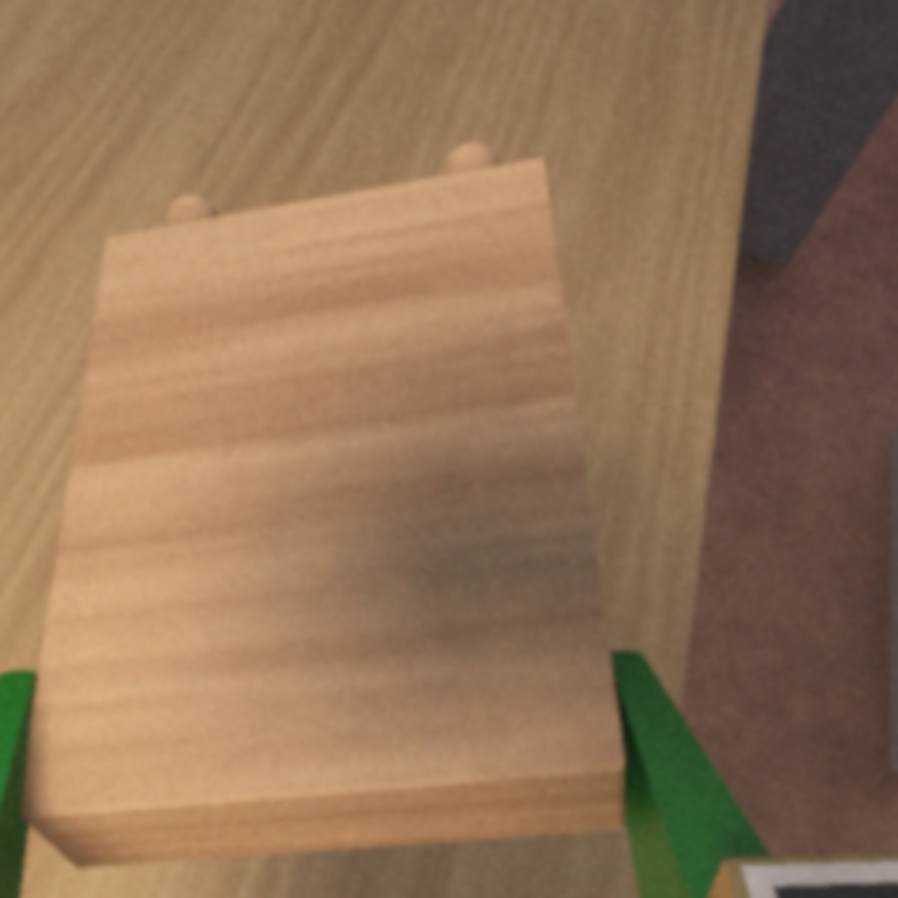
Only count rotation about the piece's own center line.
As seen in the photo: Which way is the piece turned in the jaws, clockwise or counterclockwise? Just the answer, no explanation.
Counterclockwise

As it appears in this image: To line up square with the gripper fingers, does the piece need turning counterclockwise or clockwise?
Clockwise

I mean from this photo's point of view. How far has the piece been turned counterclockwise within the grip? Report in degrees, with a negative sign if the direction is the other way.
12

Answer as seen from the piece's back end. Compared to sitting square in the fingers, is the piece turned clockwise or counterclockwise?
Counterclockwise
